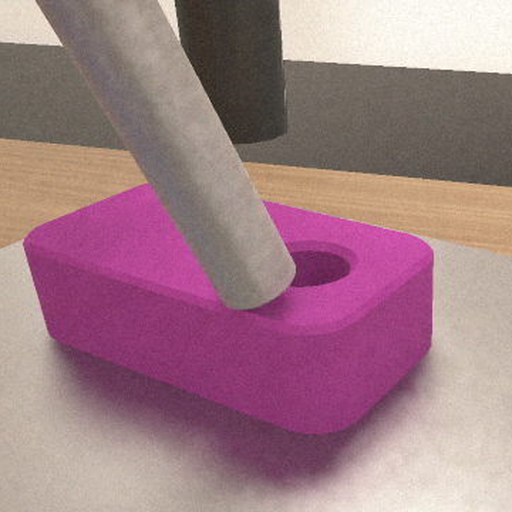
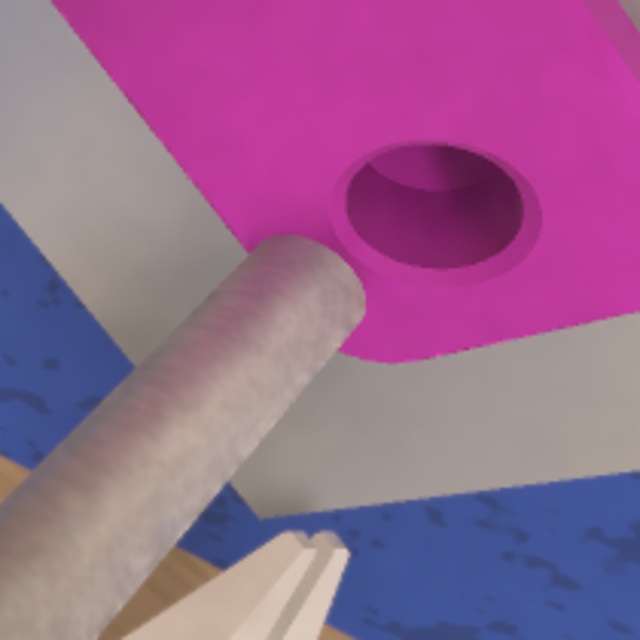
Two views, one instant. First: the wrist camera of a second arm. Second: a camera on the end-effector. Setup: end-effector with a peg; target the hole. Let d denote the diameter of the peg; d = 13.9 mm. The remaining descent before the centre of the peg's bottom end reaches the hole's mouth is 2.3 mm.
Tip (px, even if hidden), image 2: (309, 280)
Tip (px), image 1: (260, 285)
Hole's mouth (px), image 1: (304, 262)
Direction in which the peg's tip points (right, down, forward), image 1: [0.31, 0.71, 0.64]
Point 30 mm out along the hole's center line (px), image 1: (292, 101)
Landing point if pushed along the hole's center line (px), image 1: (261, 297)

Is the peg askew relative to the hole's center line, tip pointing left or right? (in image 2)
Right

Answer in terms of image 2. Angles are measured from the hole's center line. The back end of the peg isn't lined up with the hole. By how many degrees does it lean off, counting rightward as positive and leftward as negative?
-21°
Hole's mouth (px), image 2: (430, 216)

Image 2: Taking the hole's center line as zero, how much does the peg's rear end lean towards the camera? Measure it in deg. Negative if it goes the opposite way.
-1

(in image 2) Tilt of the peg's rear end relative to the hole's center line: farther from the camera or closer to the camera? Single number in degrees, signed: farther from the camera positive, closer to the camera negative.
1

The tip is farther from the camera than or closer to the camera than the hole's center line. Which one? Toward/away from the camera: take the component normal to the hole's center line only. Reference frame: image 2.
Farther

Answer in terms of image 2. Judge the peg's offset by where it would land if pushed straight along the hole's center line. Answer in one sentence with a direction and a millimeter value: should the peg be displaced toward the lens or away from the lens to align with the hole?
It should be displaced 10 mm toward the lens.

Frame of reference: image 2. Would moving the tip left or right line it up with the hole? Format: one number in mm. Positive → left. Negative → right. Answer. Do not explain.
-11

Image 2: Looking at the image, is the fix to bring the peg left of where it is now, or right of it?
The fix is to bring it right.
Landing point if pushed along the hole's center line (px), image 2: (311, 268)
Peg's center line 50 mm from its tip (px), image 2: (48, 566)
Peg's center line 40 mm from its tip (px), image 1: (136, 68)

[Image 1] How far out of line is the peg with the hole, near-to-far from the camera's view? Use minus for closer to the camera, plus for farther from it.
-13 mm

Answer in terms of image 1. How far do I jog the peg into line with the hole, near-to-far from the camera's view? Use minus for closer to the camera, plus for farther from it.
+13 mm
